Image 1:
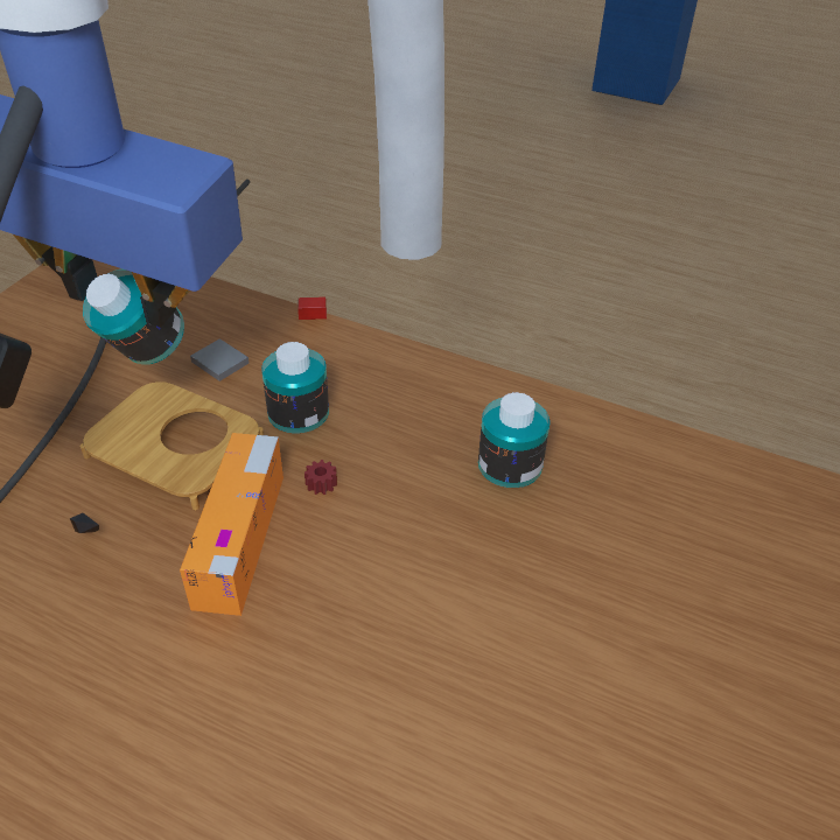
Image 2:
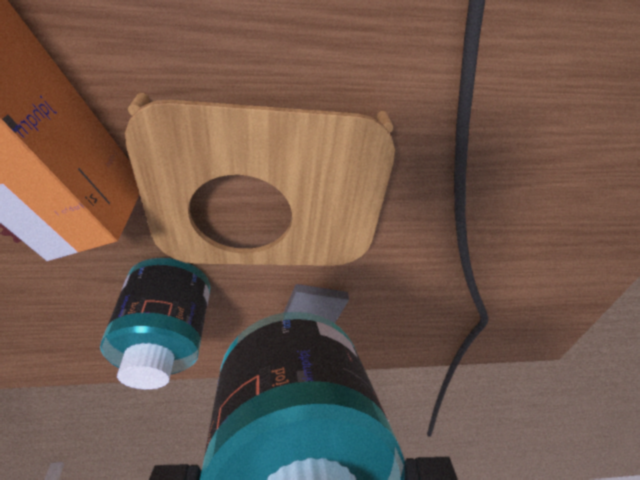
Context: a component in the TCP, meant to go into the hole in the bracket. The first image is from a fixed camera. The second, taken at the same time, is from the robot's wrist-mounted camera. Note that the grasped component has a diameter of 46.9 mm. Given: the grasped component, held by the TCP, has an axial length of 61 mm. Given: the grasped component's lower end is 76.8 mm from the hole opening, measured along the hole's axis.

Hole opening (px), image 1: [194, 430]
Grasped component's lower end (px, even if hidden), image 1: [154, 334]
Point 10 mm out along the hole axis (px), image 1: [191, 420]
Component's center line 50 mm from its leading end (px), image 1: [113, 298]
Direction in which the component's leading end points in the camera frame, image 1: [0.25, 0.36, 0.90]
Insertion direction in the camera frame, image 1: [-0.02, 0.73, 0.69]
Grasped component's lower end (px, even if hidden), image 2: [290, 372]
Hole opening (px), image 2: [241, 217]
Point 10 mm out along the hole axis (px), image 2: [239, 231]
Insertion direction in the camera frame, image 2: [-0.09, -0.69, 0.72]
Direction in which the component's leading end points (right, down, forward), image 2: [-0.17, -0.25, 0.95]
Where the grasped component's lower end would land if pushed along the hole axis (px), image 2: [288, 225]
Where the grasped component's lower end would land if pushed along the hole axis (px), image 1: [173, 416]
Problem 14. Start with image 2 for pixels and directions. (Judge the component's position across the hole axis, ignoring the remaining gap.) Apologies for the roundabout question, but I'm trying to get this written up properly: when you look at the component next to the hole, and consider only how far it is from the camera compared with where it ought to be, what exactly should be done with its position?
Move it closer to the camera
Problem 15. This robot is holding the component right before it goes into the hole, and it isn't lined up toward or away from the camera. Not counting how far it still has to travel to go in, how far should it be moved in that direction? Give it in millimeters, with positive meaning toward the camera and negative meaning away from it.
+3.3 mm
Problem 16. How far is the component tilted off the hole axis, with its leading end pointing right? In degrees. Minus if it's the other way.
-1.1
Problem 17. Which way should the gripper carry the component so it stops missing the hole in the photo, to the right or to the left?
It should carry it to the left.
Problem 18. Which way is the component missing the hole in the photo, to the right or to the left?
It's missing it to the right.
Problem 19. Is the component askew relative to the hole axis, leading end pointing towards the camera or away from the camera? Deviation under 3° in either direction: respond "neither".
Away
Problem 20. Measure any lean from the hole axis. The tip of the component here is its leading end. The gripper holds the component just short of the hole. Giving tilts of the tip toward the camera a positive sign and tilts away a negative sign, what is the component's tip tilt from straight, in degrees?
-29.2°
